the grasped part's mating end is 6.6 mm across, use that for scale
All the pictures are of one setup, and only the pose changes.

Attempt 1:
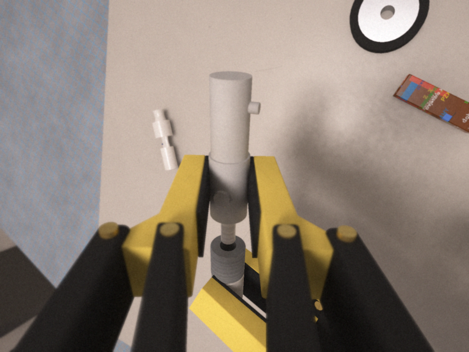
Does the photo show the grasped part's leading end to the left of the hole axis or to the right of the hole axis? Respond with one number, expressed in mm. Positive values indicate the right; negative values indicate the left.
0.0
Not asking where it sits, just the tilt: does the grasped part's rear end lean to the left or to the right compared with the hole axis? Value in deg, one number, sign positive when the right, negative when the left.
0
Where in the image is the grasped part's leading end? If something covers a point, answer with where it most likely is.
(228, 239)

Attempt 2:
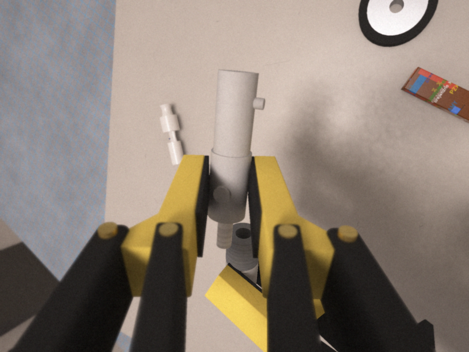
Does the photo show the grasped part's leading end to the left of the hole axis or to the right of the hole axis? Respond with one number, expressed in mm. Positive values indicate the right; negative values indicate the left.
-8.7
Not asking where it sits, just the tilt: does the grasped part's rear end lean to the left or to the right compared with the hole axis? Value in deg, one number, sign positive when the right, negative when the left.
3
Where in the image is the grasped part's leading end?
(223, 244)
